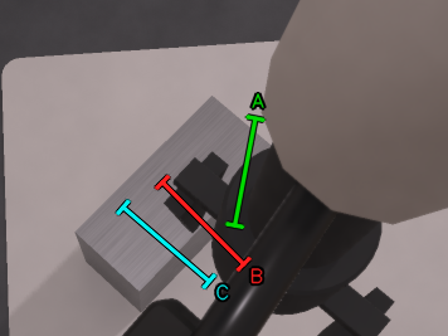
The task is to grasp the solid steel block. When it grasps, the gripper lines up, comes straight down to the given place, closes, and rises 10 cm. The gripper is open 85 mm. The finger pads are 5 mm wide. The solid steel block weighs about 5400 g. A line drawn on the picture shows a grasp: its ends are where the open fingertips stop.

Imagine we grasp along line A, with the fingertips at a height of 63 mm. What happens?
It slips out of the fingers as they lift.
